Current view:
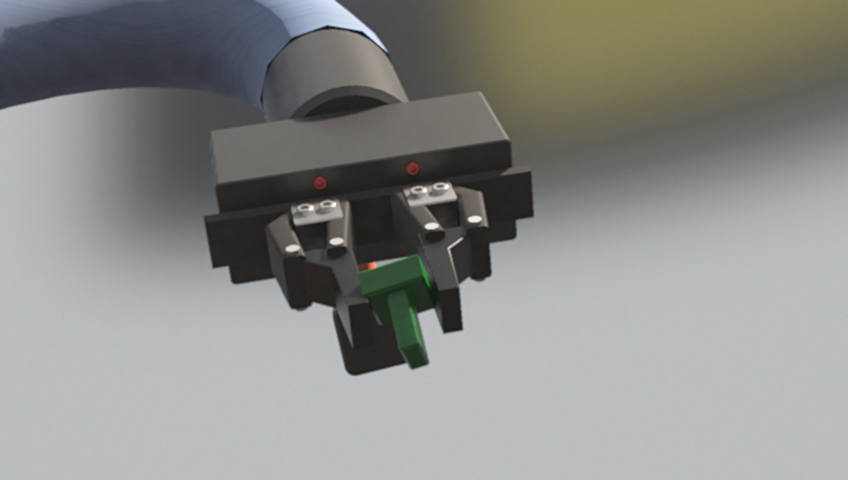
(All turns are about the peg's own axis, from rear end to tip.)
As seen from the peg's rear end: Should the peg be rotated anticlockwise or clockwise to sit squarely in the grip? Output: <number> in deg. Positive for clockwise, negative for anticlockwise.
-14
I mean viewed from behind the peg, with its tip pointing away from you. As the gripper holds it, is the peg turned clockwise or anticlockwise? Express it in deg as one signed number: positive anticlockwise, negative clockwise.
-14
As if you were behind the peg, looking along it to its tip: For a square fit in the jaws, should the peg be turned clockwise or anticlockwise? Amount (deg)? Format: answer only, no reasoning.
14° anticlockwise
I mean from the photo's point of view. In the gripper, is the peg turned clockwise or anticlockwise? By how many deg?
14° anticlockwise
